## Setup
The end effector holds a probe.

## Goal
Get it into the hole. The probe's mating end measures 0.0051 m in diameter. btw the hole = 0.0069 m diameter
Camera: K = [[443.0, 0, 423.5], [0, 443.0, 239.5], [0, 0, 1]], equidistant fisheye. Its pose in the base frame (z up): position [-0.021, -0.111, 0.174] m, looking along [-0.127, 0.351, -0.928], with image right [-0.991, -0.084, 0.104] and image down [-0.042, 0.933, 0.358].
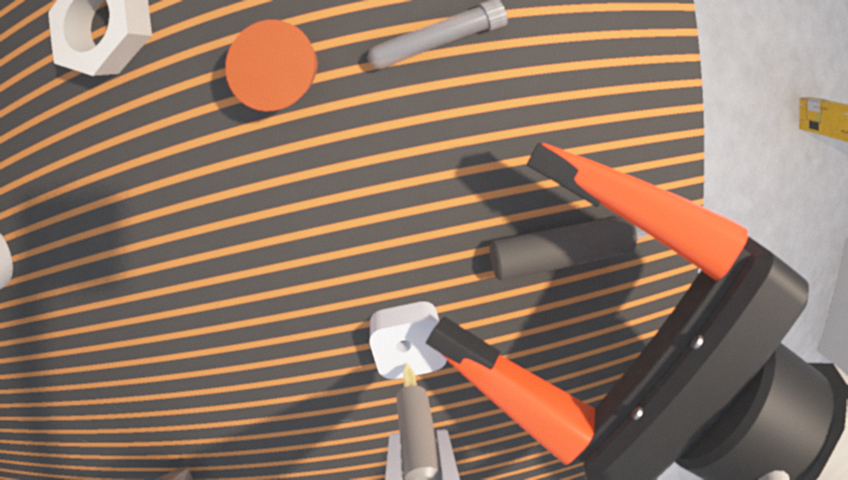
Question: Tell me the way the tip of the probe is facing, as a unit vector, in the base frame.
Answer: [0.01, 0.00, -1.00]
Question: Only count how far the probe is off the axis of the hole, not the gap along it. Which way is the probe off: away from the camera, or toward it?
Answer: away
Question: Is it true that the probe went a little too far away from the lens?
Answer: Yes
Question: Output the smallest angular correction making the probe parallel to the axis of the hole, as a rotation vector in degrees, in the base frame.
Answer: [0, 0, 0]
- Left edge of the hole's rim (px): (395, 347)
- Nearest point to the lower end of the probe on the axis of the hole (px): (403, 346)
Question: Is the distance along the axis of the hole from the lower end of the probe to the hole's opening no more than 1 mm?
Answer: Yes
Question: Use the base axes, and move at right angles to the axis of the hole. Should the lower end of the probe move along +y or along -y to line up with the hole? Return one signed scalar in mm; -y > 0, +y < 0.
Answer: 8.9
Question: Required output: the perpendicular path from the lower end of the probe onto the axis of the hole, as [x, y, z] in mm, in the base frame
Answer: [2.1, -8.9, 0.0]
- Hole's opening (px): (403, 346)
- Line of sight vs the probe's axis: 37°
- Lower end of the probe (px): (407, 363)
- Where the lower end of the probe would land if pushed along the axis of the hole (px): (407, 362)
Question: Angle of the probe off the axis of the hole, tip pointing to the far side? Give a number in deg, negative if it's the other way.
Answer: 0
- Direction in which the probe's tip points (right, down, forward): [-0.11, -0.36, 0.93]
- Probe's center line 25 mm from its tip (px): (412, 400)
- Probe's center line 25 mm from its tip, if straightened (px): (411, 400)
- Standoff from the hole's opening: 0.2 mm
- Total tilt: 0°
